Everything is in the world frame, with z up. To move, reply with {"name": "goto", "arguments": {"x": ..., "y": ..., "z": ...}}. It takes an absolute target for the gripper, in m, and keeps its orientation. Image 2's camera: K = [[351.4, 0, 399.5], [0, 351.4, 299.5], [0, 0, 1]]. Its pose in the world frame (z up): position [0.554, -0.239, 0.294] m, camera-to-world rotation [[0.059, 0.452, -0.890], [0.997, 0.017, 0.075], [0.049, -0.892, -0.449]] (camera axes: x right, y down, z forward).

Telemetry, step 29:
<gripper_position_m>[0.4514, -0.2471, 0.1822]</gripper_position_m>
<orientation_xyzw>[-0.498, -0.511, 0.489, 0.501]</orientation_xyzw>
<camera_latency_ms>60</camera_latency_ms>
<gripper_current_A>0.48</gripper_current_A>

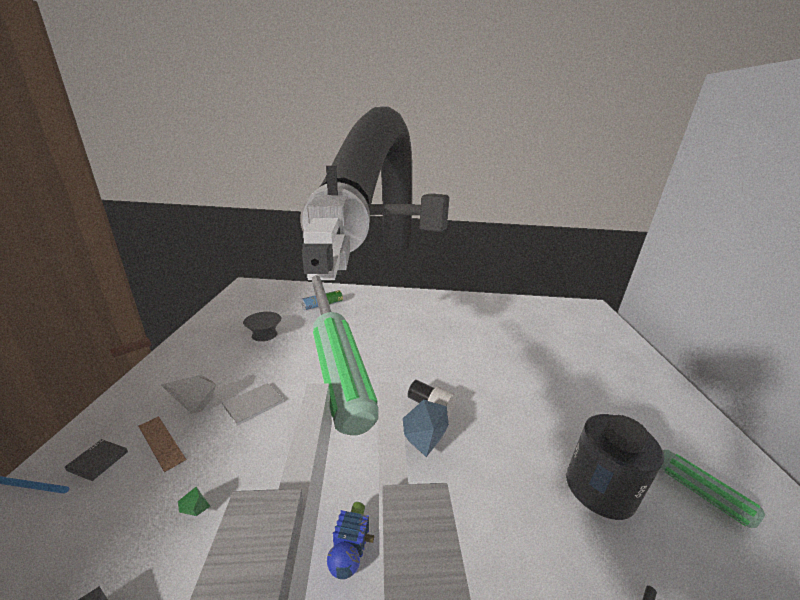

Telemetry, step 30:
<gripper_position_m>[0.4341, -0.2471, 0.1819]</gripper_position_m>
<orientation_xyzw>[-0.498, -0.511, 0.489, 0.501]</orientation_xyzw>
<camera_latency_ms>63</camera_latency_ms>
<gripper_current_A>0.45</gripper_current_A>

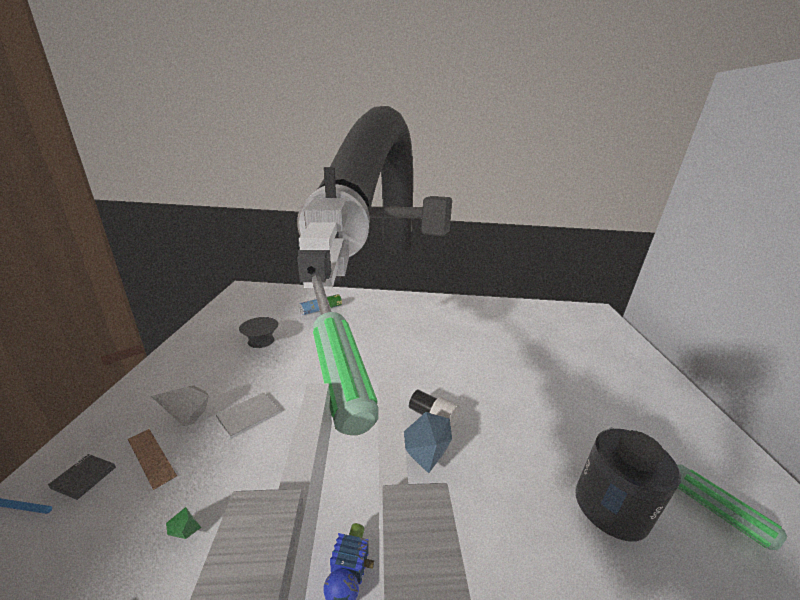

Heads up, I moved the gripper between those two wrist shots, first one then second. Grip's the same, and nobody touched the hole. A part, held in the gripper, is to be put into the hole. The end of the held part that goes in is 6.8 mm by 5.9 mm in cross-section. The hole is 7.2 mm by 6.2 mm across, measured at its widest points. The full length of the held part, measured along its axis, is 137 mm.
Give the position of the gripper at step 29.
[0.4514, -0.2471, 0.1822]

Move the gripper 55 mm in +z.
{"name": "goto", "arguments": {"x": 0.4341, "y": -0.2471, "z": 0.2369}}
